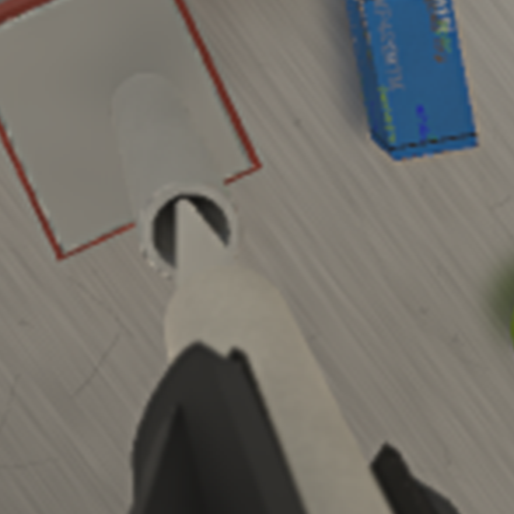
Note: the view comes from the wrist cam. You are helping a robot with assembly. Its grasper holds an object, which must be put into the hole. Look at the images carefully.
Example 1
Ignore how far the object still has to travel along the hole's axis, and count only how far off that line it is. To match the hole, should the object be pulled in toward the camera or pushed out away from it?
Pushed out
